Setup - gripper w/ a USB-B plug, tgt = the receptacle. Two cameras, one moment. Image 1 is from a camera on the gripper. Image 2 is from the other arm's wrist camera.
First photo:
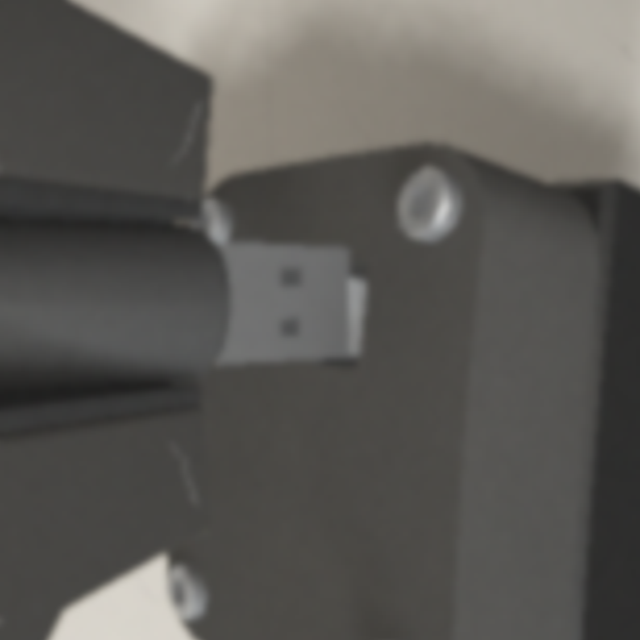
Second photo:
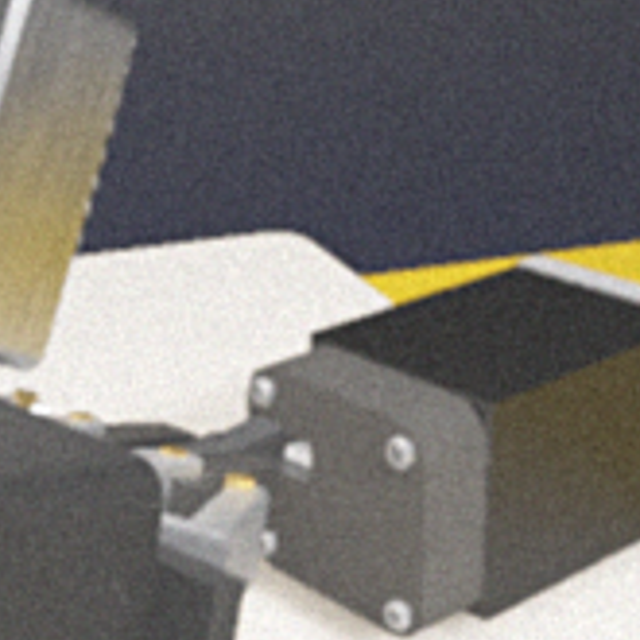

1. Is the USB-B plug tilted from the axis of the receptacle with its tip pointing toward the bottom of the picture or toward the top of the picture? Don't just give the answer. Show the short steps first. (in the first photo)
Tip at [322, 302]
20 mm back along its center line: [85, 304]
If it were straight, that would be at [91, 266]
The difference has a component of 38.6 px toward the bottom of the picture
At about 15.93 px/mm, that's 38.6 / 15.93 = 2.4 mm
Its back end leans asin(2.4 / 20) = 7° that way, so its tip points toward the top of the picture
=> Up
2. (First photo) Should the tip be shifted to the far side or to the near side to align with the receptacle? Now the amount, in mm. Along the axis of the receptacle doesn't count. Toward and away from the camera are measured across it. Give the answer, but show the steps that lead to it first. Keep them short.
The first photo: tip at [322, 302], receptacle at [332, 315]
The second photo: tip at [270, 438], receptacle at [295, 458]
Let g be the gap along the axis, d the offset away from the first photo's camera, and s the offset downward in the first photo
s ≈ -0.8 mm
In the first photo it looks 0.9 mm out along the axis: 0.77 g + 0.63 d = 0.9
In the second photo it looks -5.1 mm across the axis (down is positive): 0.8 d + 0.61 s = -5.1
Solving: g = 5.9 mm, d = -5.8 mm
=> Far side, 5.8 mm
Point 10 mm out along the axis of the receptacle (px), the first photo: [238, 301]
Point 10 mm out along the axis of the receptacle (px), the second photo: [255, 473]
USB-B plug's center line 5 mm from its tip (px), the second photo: [252, 447]
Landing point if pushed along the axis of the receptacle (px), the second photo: [294, 429]
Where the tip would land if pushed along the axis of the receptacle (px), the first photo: [378, 311]
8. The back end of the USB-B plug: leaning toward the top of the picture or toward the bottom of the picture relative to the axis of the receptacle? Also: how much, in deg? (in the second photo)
Down, 5 degrees
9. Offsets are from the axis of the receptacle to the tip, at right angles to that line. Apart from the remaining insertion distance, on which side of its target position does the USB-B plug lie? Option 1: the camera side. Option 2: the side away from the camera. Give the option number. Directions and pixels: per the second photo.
1
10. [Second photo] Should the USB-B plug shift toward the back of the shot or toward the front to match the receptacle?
Toward the back
